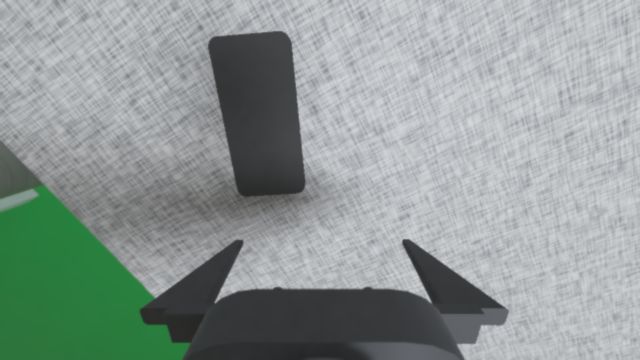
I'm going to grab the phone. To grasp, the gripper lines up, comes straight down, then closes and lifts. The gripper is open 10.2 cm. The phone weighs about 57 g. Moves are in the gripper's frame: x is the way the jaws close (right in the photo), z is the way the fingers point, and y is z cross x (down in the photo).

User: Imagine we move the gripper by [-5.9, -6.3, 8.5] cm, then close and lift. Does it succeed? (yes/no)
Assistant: yes
